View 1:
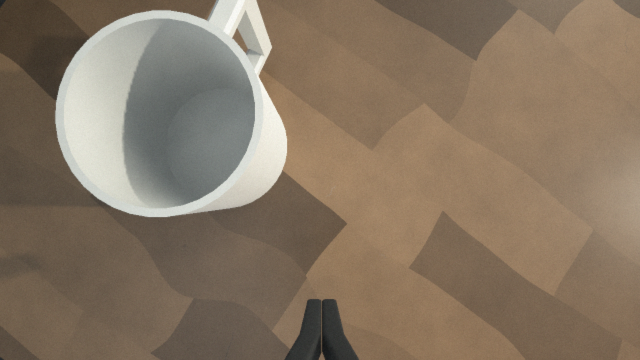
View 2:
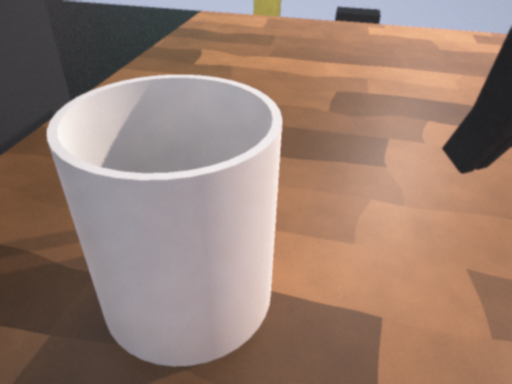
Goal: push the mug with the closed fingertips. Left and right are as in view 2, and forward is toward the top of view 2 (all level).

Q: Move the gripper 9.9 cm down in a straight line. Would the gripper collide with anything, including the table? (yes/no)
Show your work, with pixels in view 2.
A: Path of the gripper's tip: [465, 156] to [389, 354]
Height above the table: 11.3 cm to 1.4 cm
Nothing is in the way.
Answer: no
